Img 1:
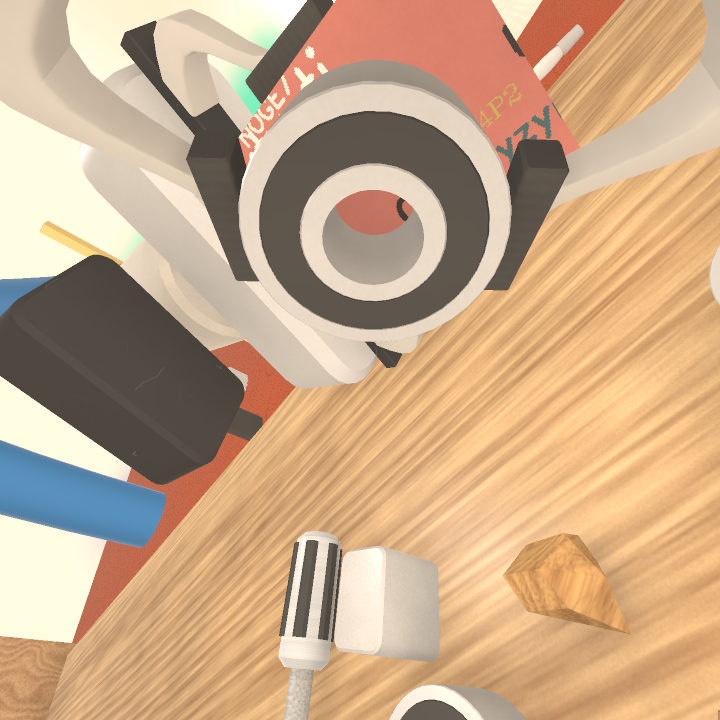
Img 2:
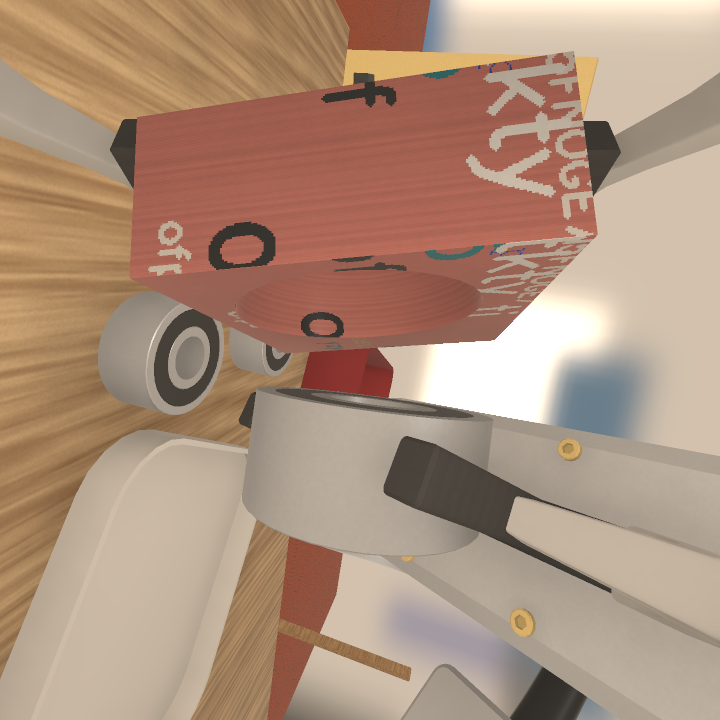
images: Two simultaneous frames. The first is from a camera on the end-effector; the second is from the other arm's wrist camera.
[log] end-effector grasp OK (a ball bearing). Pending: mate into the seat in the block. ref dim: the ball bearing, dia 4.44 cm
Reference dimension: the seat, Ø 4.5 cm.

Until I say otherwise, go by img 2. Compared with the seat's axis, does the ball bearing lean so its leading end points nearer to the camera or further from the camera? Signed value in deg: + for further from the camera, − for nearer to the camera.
-6.2
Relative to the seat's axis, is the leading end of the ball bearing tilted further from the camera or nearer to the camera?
Nearer
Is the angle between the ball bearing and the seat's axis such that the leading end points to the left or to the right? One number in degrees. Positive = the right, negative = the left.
+9.6
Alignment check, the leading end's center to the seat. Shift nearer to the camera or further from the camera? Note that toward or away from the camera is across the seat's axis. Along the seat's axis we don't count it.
Nearer
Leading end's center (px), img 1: (374, 195)
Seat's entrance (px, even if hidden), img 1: (377, 193)
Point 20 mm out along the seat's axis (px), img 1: (358, 223)
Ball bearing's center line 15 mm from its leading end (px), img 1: (373, 228)
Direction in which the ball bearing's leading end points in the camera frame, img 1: [0.04, -0.68, 0.73]
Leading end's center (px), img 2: (373, 401)
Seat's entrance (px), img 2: (359, 313)
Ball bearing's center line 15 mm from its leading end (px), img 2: (363, 479)
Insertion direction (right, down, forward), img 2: [-0.04, -0.99, 0.15]
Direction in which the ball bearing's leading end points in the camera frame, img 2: [0.13, -0.99, 0.03]
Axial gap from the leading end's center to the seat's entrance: 16.4 mm
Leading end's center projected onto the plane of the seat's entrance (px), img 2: (370, 319)
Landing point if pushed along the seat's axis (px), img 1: (388, 173)
